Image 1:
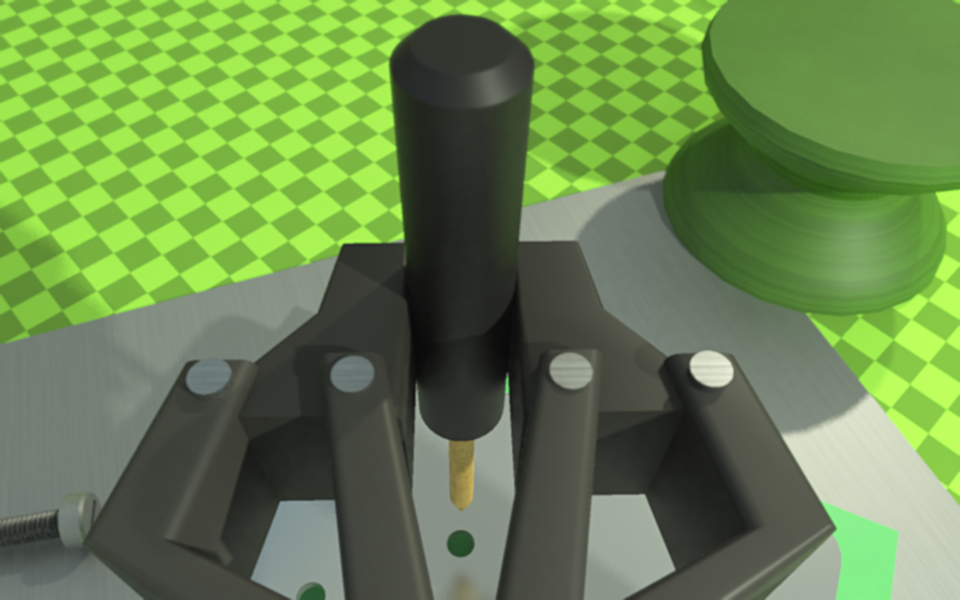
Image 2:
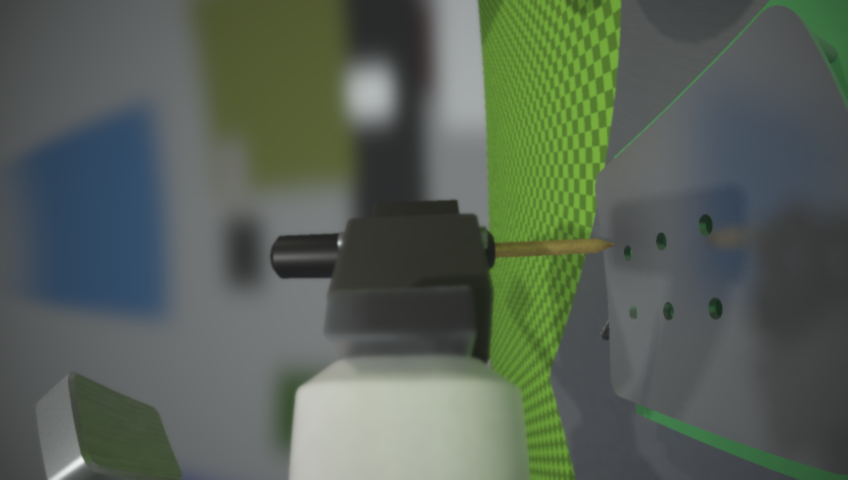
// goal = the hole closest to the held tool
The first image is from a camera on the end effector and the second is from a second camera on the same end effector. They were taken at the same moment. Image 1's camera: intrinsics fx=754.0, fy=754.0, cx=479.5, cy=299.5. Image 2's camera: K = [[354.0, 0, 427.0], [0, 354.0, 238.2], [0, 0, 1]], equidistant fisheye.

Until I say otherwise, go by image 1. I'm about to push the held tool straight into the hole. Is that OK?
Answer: Yes. It's lined up and straight, so push it straight in.
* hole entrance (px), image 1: [460, 543]
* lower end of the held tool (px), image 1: [461, 509]
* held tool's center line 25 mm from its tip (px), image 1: [461, 452]
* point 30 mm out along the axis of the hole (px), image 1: [459, 486]
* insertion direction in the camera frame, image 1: [-0.01, 0.61, 0.79]
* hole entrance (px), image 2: [661, 241]
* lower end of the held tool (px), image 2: [614, 244]
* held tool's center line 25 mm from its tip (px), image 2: [541, 248]
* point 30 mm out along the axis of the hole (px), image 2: [585, 245]
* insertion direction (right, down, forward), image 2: [1.00, -0.04, -0.01]
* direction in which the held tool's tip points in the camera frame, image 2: [1.00, -0.04, -0.01]
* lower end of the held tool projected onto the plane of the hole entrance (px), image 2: [662, 242]
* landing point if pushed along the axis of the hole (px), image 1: [461, 545]
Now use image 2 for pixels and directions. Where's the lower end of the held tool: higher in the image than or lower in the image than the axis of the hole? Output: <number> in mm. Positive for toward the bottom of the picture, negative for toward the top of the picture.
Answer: 0.2
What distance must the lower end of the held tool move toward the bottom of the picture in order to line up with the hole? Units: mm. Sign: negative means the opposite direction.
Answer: -0.2
